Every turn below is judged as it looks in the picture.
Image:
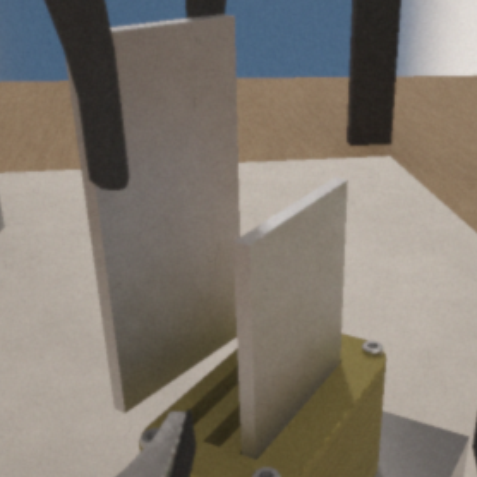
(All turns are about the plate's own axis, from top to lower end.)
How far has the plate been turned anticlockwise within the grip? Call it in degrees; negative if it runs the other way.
-15

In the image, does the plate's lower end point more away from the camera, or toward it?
Away

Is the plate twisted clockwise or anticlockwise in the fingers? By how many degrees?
Clockwise, 15°
